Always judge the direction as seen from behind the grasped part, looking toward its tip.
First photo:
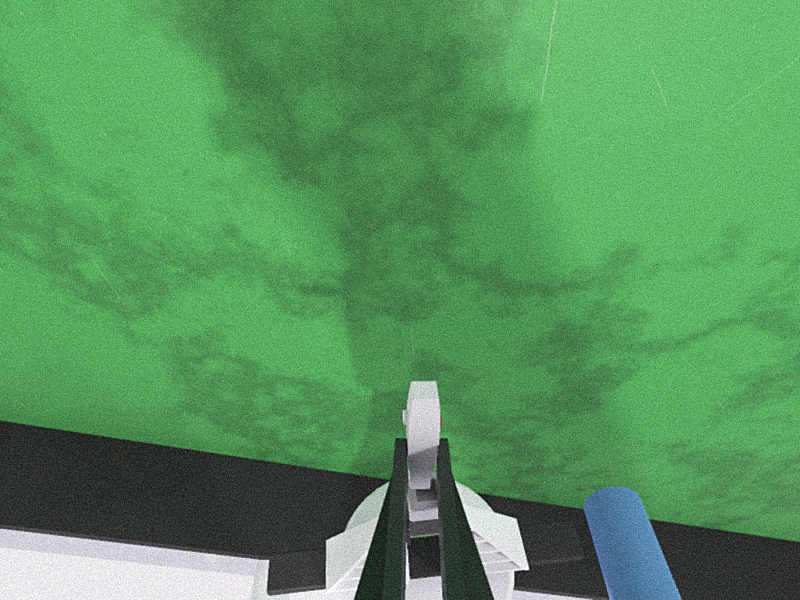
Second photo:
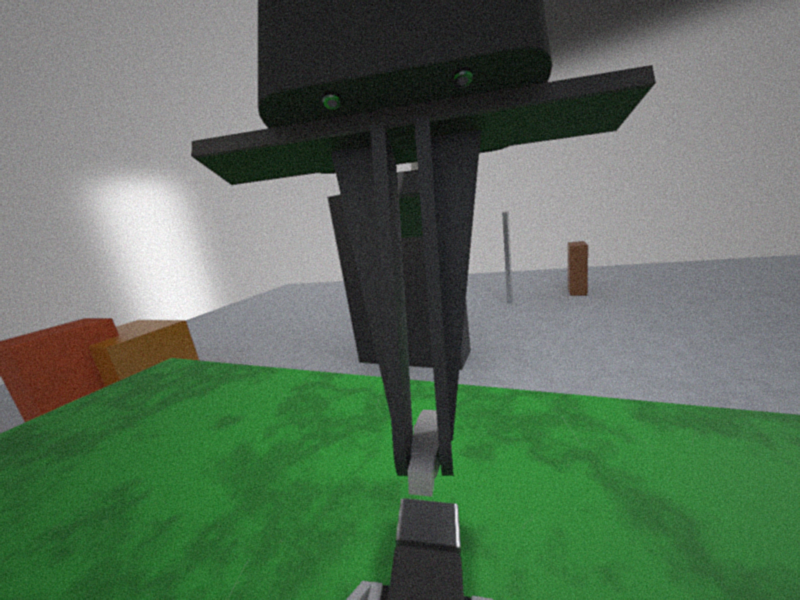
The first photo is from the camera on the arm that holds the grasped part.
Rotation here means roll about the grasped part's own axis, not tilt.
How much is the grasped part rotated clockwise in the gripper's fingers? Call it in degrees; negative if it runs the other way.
-4.2
